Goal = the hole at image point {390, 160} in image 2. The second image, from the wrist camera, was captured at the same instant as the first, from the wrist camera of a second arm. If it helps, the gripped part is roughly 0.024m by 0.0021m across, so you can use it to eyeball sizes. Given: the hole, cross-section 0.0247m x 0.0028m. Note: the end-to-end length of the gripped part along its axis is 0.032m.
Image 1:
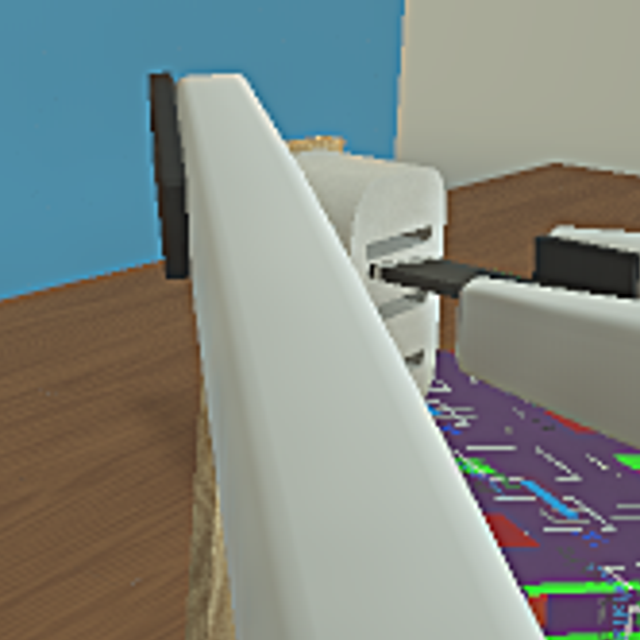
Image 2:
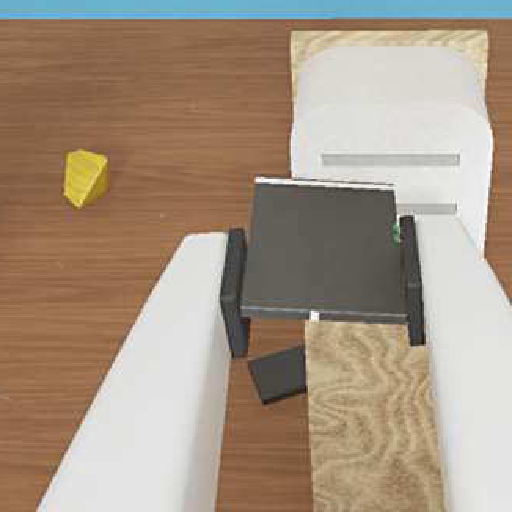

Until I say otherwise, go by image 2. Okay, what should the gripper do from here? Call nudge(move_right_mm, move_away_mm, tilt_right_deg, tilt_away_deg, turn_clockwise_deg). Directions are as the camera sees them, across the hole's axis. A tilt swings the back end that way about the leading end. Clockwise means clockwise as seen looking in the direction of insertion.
nudge(11.6, -1.4, -2, -1, -5)
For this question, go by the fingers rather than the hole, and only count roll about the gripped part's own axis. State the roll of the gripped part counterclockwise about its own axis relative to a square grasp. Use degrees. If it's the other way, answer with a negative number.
-9
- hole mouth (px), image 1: [399, 242]
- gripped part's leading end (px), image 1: [399, 266]
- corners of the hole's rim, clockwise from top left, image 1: [366, 244], [431, 225], [430, 241], [365, 261]
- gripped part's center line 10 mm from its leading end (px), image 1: [459, 280]
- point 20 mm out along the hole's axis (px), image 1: [514, 266]
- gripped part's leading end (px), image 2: [325, 184]
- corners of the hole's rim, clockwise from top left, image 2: [321, 153], [460, 153], [459, 167], [321, 166]
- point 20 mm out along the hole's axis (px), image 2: [393, 230]
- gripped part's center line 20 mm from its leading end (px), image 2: [324, 260]
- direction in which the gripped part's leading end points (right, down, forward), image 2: [-0.02, -0.53, 0.85]
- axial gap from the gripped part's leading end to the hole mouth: 5.6 mm
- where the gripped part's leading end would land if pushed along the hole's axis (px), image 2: [326, 165]
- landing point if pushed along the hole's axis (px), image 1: [368, 259]
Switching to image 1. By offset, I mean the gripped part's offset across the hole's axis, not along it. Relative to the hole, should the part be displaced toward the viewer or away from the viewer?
Away from the viewer
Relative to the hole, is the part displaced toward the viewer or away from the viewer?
Toward the viewer
